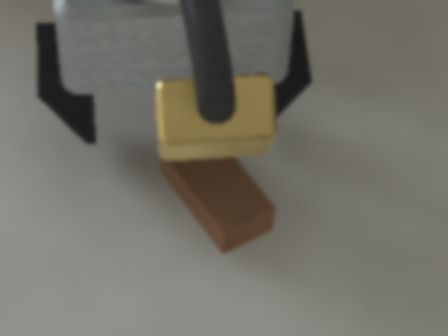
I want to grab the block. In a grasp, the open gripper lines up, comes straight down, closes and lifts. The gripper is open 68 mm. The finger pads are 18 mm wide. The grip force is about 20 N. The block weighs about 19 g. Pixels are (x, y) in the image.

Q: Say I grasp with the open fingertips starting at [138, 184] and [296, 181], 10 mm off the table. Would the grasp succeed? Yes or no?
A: Yes
